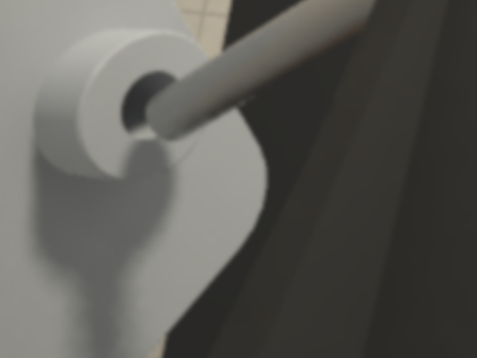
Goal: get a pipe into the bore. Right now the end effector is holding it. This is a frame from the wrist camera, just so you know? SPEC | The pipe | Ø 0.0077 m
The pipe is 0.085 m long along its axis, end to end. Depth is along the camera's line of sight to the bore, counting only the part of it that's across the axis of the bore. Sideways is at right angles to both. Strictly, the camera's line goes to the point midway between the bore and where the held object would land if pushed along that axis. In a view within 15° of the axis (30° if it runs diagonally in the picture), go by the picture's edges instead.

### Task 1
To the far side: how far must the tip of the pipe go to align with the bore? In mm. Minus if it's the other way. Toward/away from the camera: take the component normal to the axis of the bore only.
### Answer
0.8

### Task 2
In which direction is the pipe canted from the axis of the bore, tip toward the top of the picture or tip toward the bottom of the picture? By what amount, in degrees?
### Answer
24.5 degrees down

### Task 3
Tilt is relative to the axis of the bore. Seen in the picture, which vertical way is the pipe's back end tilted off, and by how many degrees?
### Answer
Up, 24.5°

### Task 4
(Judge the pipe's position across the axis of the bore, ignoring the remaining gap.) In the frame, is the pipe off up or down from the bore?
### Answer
down

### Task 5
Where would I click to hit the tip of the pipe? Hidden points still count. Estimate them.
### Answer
[172, 114]

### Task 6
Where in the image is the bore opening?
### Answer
[152, 104]

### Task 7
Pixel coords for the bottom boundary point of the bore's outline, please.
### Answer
[142, 139]

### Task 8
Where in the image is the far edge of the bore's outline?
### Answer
[181, 107]

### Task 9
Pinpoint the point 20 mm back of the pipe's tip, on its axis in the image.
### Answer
[265, 57]

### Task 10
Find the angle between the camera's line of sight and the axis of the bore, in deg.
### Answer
36.6

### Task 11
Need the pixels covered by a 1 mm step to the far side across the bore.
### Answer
6.2

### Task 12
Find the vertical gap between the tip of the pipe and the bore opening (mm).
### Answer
5.7

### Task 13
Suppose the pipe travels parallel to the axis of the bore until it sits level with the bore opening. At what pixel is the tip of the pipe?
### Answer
[145, 112]

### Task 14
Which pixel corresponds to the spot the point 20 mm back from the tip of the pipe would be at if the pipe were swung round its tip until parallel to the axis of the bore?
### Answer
[274, 124]
